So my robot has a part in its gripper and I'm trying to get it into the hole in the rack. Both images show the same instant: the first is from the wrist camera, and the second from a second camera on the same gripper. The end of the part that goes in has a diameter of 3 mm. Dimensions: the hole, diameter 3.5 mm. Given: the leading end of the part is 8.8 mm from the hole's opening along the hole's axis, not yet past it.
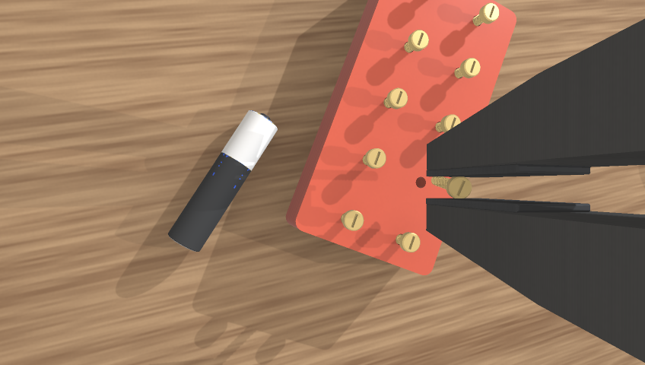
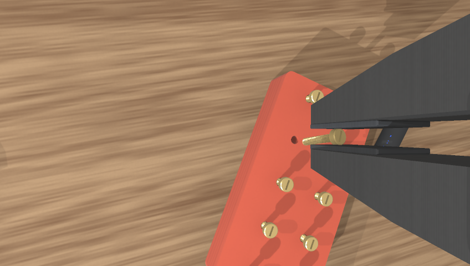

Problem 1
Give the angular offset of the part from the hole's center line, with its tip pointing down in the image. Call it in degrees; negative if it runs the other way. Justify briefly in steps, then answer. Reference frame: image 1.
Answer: Tip at (435, 180)
10 mm back along its center line: (448, 184)
If it were straight, that would be at (456, 179)
The difference has a component of 4.4 px down in the image
At about 3.79 px/mm, that's 4.4 / 3.79 = 1.2 mm
Its rear end leans asin(1.2 / 10) = 7° that way, so its tip points up in the image
Answer: -7
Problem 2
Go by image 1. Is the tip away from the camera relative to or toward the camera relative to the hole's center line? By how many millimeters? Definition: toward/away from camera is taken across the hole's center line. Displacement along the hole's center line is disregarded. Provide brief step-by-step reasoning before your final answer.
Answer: Image 1: tip at (435, 180), hole at (420, 182)
Image 2: tip at (305, 141), hole at (294, 139)
Let g be the gap along the axis, d the offset away from image 1's camera, and s the offset downward in image 1
s ≈ -0.6 mm
In image 1 it looks 4.2 mm out along the axis: 0.48 g + 0.88 d = 4.2
In image 2 it looks 3.9 mm out along the axis: 0.45 g - 0.89 d - 0.05 s = 3.9
Solving: g = 8.7 mm, d = 0.0 mm
Answer: 0.0 mm
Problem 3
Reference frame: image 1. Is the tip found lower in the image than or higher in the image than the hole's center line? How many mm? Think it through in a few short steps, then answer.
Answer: Tip at (435, 180), hole at (420, 182)
Gap along the axis ≈ 8.8 mm
Pushed straight in, it lands at (420, 180)
Its miss has a component of 1.9 px up in the image
Scale that way ≈ 3.23 px/mm
Offset = 1.9 / 3.23 = 0.6 mm
Answer: 0.6 mm higher
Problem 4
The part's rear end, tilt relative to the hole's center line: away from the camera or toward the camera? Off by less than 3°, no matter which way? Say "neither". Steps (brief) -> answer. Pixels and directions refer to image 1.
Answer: Tip at (435, 180)
10 mm back along its center line: (448, 184)
If it were straight, that would be at (456, 179)
The difference has a component of 6.8 px toward the camera
At about 3.35 px/mm, that's 6.8 / 3.35 = 2.0 mm
Its rear end leans asin(2.0 / 10) = 12° that way, so its tip points away from the camera
Answer: toward
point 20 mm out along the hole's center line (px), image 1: (458, 182)
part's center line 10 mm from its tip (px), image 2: (323, 139)
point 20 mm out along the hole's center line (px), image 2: (320, 140)
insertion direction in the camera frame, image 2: [-0.26, 0.01, 0.97]
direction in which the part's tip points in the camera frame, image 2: [-0.44, 0.13, 0.89]
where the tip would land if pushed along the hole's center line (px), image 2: (294, 141)
